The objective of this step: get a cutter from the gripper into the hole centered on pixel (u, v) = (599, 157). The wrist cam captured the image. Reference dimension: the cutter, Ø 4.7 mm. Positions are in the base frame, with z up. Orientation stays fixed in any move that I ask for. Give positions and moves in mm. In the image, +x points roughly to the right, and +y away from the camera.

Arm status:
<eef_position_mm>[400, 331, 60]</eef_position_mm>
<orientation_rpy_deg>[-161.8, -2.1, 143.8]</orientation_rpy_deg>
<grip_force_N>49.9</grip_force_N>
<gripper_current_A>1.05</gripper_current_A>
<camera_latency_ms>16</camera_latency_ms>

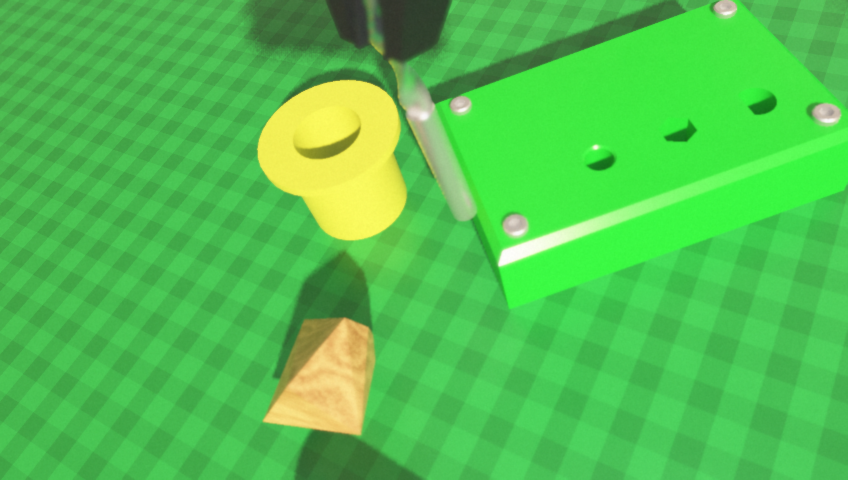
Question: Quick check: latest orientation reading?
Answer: [-161.8, -2.1, 143.8]
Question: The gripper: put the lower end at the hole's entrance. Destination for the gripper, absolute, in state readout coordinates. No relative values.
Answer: [426, 343, 58]
